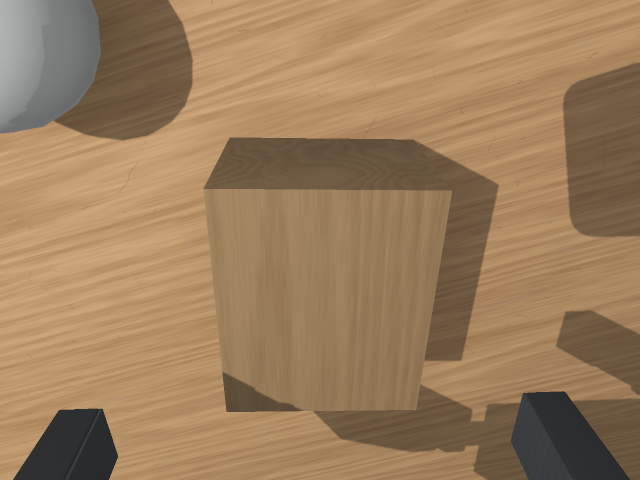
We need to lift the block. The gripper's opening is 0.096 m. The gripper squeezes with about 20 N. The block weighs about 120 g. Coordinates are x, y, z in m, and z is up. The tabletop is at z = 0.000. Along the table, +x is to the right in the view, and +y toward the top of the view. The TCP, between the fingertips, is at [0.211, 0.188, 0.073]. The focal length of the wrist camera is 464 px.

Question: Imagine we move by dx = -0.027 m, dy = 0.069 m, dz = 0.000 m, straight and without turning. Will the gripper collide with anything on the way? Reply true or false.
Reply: false

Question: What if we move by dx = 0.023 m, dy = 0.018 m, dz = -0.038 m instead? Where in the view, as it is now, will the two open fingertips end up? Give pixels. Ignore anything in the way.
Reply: [227, 278] and [554, 268]

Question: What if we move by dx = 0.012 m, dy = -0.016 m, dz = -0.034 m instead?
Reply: [199, 377] and [500, 366]

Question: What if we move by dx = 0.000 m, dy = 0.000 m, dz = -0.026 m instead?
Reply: [144, 355] and [479, 344]
